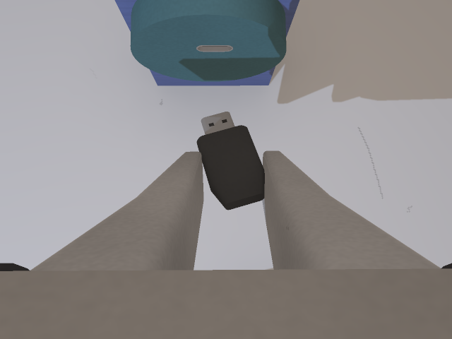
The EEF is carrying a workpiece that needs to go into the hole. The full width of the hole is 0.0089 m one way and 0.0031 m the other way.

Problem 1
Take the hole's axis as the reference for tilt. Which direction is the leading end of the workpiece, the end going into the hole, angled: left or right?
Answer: left
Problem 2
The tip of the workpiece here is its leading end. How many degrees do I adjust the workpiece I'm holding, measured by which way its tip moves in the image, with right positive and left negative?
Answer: 15°
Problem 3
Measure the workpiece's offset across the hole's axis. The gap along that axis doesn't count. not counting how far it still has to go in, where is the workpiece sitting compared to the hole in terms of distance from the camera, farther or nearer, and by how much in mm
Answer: farther, 6.4 mm
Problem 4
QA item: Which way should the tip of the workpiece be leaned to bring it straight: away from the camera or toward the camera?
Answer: The tip should be leaned 27° toward the camera.
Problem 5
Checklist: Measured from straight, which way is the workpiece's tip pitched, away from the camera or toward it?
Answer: The tip is pitched 27° away from the camera.
